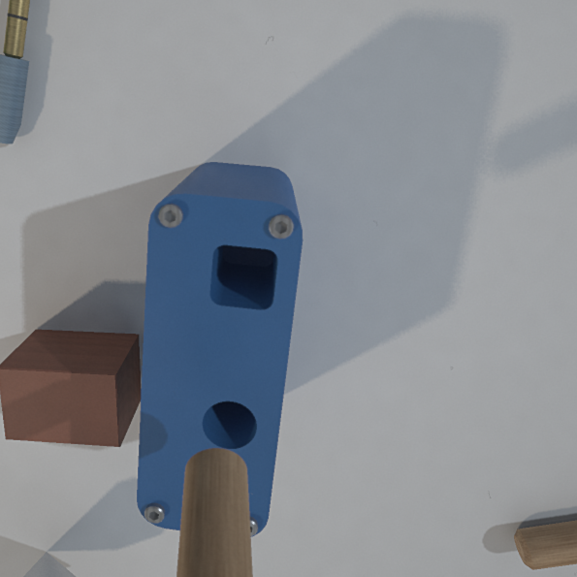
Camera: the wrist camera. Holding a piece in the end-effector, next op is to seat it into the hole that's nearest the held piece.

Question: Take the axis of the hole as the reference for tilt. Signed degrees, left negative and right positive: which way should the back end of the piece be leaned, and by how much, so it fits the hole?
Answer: -6°
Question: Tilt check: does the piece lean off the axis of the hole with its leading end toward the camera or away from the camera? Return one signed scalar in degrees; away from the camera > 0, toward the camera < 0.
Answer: -8
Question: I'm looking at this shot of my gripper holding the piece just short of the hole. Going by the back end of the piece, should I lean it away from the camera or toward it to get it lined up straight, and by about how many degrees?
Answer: Toward the camera, 8°
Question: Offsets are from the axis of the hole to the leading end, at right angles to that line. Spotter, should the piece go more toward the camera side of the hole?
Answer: No
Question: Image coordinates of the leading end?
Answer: (216, 464)
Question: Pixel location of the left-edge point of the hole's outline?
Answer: (202, 421)
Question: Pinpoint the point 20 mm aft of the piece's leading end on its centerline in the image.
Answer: (215, 549)
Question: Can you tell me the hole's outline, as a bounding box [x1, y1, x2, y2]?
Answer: [202, 401, 256, 449]
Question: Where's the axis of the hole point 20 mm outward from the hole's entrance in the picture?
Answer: (222, 478)
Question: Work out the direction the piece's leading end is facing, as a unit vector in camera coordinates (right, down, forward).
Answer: [0.00, -0.39, 0.92]
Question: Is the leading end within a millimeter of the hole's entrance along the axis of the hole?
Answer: No
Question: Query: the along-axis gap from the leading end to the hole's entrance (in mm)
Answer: 20.7 mm
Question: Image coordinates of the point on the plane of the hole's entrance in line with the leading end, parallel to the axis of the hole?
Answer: (224, 411)
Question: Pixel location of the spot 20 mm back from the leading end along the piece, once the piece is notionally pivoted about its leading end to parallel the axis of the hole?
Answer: (205, 537)
